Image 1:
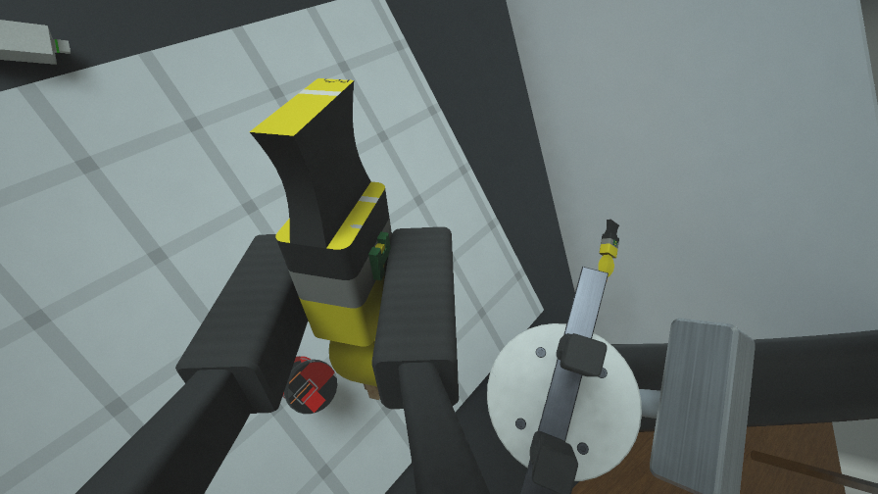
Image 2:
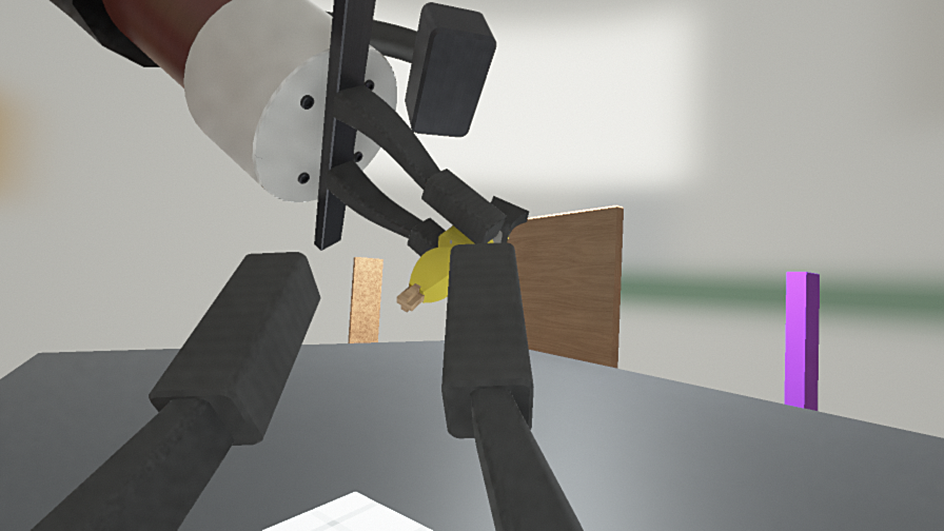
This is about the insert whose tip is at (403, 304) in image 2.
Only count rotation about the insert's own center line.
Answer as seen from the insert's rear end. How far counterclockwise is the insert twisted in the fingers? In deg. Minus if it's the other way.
-14
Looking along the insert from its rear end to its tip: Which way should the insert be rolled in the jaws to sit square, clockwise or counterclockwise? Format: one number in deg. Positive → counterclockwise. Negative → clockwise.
14
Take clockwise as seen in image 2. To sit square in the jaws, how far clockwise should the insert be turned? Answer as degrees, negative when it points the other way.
14
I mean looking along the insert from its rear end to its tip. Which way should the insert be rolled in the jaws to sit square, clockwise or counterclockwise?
Counterclockwise
